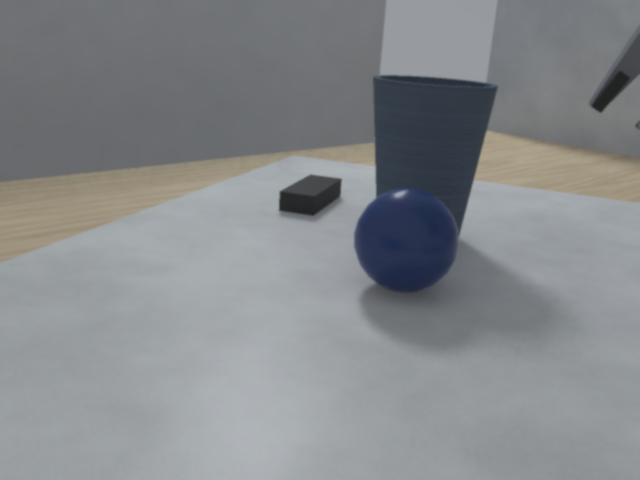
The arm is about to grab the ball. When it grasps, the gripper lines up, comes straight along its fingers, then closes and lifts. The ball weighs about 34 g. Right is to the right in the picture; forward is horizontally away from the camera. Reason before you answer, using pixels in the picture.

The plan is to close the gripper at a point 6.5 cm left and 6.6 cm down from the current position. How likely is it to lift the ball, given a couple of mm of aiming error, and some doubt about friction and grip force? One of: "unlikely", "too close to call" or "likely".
Open fingertips: (441, 288) and (440, 236)
Their height above the table: 2.0 cm
Way in: clear.
The fingers overlap it by 1.4 cm from their tips.
They only catch its edge, so the first finger pushes it aside.
Answer: unlikely
